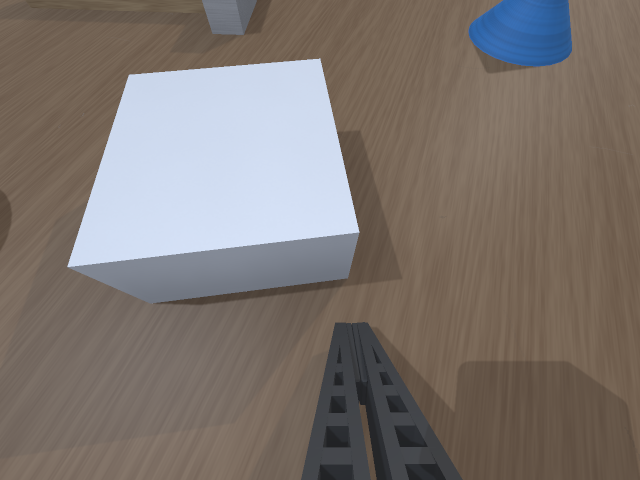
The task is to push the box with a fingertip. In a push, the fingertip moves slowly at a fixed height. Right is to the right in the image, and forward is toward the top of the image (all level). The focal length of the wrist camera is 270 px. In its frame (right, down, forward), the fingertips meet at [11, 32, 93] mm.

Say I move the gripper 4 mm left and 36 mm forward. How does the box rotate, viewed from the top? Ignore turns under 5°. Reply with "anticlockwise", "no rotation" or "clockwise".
anticlockwise

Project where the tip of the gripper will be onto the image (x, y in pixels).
[336, 240]

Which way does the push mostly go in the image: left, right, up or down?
up

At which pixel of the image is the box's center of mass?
[238, 176]

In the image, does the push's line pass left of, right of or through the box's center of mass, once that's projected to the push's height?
Right of it
